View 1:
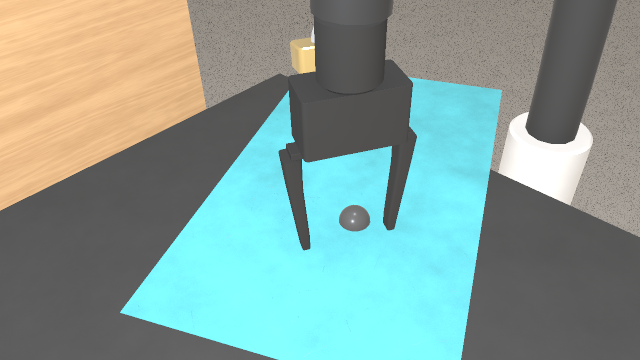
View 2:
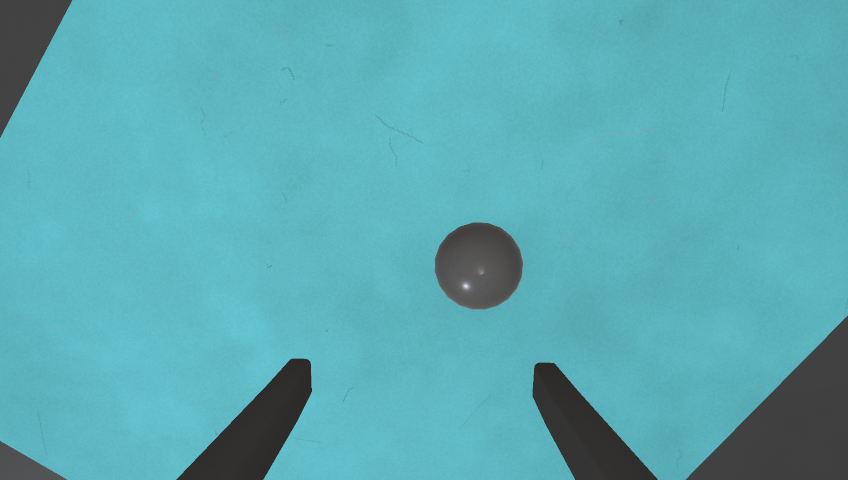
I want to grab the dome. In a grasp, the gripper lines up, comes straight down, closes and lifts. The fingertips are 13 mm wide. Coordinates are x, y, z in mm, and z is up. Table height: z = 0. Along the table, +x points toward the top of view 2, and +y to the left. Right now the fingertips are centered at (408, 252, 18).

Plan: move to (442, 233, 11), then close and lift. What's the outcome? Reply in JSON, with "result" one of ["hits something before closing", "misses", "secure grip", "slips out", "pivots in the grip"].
{"result": "slips out"}

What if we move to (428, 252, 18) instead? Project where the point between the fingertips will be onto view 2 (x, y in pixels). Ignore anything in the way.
(422, 322)

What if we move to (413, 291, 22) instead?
(301, 370)

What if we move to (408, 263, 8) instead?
(392, 364)
